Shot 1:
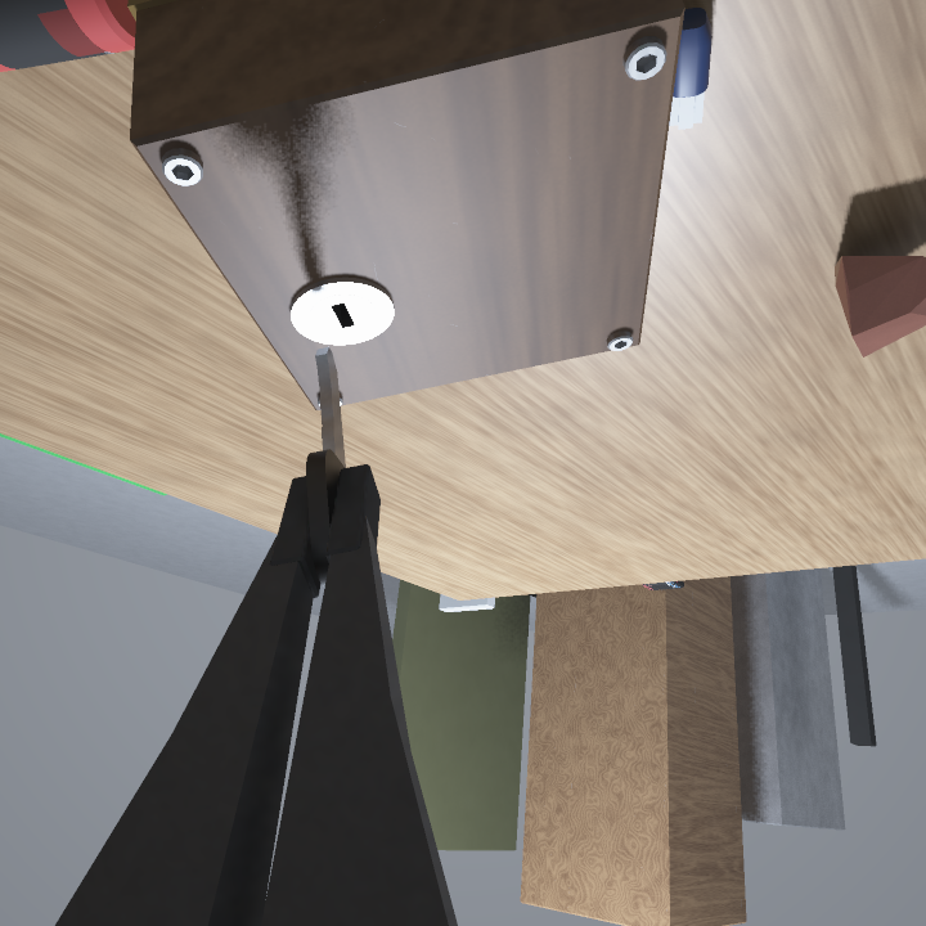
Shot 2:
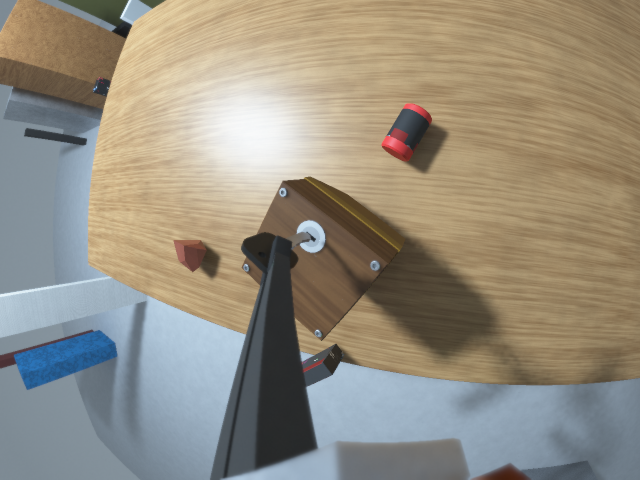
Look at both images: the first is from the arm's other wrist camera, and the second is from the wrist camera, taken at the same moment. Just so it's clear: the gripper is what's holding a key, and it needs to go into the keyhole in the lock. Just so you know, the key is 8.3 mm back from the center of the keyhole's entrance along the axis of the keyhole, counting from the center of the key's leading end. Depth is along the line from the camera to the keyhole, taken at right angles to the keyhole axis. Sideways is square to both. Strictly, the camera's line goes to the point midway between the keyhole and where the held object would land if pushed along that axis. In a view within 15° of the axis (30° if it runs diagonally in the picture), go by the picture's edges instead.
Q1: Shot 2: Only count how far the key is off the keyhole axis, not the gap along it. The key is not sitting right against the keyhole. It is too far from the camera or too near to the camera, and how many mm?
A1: Too near to the camera, by 4 mm.
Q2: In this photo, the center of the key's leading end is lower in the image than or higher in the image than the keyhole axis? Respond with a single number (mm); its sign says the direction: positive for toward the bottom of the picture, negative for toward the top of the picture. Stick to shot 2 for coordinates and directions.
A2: -1
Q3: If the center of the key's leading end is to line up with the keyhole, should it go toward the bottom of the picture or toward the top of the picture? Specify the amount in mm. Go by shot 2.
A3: Down, 1 mm
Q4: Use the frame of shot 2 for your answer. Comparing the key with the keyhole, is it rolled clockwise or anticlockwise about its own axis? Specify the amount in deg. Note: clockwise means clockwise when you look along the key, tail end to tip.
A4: 0 degrees
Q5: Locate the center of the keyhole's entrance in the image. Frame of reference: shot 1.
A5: (343, 315)
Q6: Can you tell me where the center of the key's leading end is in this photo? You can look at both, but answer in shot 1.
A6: (325, 351)
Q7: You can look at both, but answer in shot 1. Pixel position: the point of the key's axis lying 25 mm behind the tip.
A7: (334, 464)
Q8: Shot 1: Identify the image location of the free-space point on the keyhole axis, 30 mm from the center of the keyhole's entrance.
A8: (355, 447)
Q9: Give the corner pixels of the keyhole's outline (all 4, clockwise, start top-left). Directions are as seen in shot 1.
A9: (330, 305), (344, 302), (355, 325), (342, 328)
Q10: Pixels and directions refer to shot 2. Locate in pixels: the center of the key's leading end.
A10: (308, 235)
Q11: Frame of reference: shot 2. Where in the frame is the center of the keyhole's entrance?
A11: (310, 236)
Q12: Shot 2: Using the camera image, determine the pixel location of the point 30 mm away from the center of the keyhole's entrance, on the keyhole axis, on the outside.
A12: (283, 249)
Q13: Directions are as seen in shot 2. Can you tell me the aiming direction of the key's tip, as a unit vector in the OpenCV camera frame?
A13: [0.45, -0.24, 0.86]
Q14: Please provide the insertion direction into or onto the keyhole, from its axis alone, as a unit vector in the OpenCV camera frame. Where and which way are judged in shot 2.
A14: [0.45, -0.24, 0.86]
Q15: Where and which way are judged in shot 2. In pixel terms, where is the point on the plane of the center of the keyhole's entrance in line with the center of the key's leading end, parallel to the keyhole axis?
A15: (314, 232)
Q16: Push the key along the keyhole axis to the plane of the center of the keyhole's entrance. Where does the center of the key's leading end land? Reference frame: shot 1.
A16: (322, 316)
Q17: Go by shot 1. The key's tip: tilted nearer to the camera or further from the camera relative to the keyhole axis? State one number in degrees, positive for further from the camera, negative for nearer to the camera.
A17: 0
